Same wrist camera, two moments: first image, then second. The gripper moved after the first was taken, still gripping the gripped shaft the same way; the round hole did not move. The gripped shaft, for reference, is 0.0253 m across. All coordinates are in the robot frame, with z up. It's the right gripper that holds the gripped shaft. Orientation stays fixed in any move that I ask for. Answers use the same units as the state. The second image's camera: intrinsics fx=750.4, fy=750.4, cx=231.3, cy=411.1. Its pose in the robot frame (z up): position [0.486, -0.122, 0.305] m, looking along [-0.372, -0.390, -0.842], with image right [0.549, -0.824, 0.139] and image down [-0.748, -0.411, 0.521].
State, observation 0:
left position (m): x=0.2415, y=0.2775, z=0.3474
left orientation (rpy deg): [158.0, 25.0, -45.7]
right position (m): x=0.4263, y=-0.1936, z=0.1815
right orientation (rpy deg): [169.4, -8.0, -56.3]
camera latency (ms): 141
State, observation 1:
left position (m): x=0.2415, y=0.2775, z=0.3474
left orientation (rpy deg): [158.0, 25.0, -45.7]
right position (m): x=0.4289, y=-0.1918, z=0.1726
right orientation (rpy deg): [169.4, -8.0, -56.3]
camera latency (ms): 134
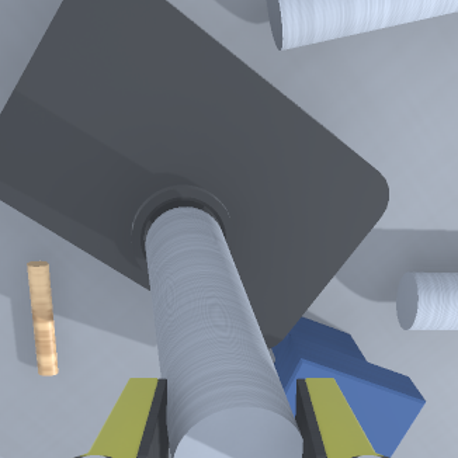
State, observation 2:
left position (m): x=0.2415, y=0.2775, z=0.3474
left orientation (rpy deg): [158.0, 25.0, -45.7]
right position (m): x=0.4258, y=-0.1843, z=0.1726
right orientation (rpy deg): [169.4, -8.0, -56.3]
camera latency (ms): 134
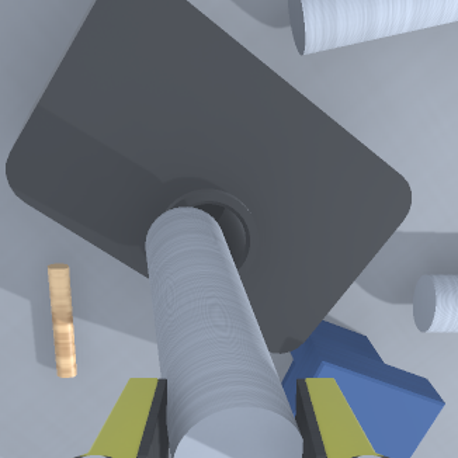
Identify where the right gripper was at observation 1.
x=0.4289, y=-0.1918, z=0.1726
